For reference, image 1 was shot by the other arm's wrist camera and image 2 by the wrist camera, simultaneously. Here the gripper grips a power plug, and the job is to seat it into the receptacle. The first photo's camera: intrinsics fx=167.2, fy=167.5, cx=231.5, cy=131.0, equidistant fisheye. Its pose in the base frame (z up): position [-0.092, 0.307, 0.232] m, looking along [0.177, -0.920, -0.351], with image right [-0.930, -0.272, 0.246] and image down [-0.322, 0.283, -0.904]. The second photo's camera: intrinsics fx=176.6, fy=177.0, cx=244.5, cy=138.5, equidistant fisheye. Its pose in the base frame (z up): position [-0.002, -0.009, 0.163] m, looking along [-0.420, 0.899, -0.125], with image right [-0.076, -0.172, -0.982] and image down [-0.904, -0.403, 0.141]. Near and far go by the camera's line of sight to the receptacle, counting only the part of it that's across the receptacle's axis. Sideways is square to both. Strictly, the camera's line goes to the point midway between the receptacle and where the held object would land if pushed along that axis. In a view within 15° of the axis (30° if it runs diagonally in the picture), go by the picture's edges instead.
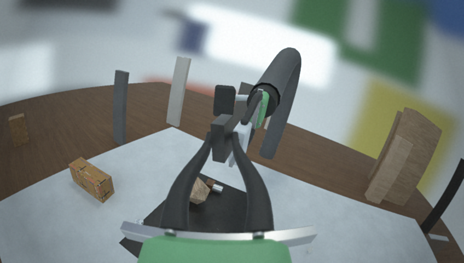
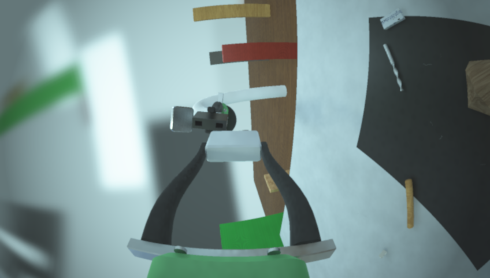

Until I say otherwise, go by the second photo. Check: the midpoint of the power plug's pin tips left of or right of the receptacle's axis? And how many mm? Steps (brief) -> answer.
Tip at (234, 131), receptacle at (208, 124)
Gap along the axis ≈ 0.6 mm
Pushed straight in, it lands at (234, 131)
Its miss has a component of 26.9 px right
Scale that way ≈ 0.97 px/mm
Offset = 26.9 / 0.97 = 27.7 mm
Answer: right, 27.7 mm
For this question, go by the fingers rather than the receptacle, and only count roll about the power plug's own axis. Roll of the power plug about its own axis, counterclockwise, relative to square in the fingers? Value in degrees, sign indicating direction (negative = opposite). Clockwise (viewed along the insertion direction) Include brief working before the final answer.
Across its tip, its midline runs from (221, 131) to (248, 131)
Square in the fingers, that would run from (221, 131) to (248, 131)
So it's rolled about 0°
Answer: 0
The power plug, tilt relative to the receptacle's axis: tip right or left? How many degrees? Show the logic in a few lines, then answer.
Tip at (234, 131)
30 mm back along its center line: (233, 144)
If it were straight, that would be at (233, 144)
The difference has a component of 0.0 px left
At about 1.14 px/mm, that's 0.0 / 1.14 = 0.0 mm
Its rear end leans asin(0.0 / 30) = 0° that way
Answer: 0°
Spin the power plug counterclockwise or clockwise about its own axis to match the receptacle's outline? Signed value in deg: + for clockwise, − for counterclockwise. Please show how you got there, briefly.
Across its tip, its midline runs from (221, 131) to (248, 131)
Matched to the receptacle, that would run from (221, 130) to (248, 133)
So it's rolled about 8° counterclockwise
Answer: 8
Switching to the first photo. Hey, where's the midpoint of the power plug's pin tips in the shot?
(231, 157)
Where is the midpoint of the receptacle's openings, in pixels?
(227, 132)
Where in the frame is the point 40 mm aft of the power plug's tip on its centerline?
(241, 139)
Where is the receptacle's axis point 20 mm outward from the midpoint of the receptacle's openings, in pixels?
(233, 124)
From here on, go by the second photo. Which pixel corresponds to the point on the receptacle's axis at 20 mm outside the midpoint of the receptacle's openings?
(205, 132)
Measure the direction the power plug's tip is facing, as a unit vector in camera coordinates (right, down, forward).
[-0.03, -0.42, 0.91]
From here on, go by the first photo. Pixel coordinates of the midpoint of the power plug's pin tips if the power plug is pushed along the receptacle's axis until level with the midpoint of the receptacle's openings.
(231, 157)
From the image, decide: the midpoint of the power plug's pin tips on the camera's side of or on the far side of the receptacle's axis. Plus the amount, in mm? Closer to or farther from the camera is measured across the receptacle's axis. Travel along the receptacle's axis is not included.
far side, 21.9 mm
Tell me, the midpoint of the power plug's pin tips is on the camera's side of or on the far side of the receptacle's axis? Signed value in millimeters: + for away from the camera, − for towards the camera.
21.9
